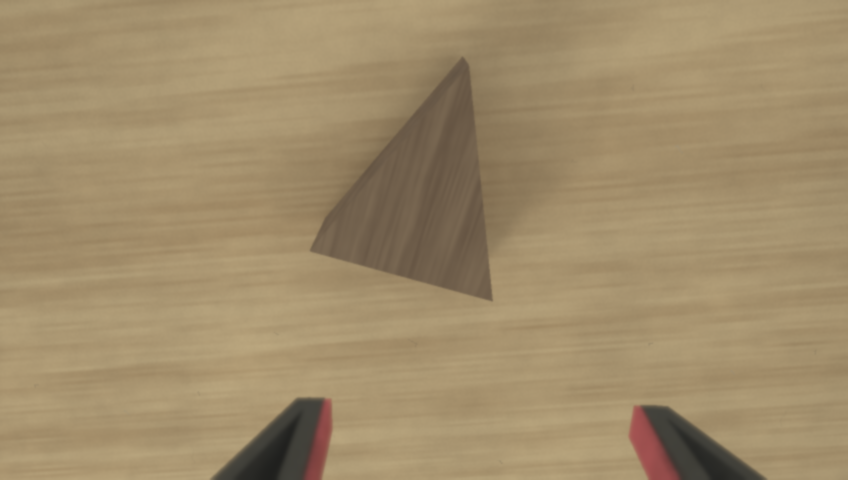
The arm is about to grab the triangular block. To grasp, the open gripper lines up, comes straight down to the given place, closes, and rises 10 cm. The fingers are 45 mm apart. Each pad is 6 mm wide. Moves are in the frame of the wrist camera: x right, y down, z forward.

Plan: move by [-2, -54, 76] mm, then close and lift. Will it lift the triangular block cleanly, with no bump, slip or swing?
No.

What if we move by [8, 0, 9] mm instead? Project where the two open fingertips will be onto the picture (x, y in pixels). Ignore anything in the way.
[385, 399] and [658, 405]

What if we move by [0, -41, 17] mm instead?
[346, 158] and [599, 165]
